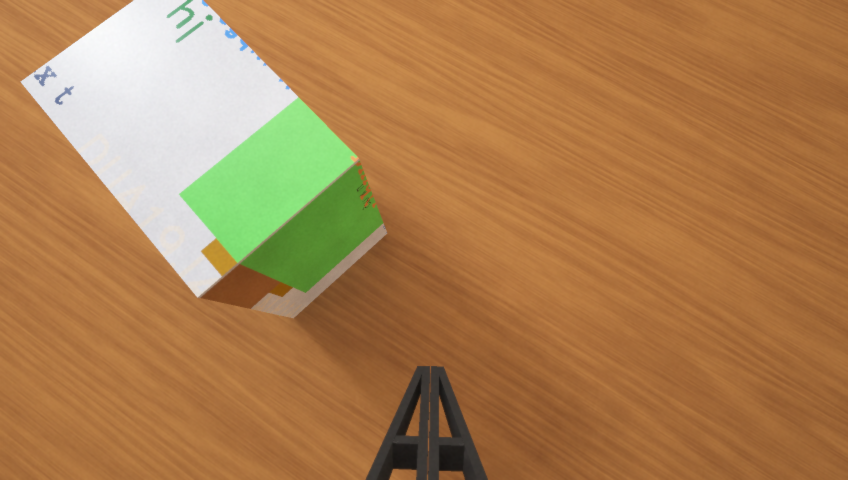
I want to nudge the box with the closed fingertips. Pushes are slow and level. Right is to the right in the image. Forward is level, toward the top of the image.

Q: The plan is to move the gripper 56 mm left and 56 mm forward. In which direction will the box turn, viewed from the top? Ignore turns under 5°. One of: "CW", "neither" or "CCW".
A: neither
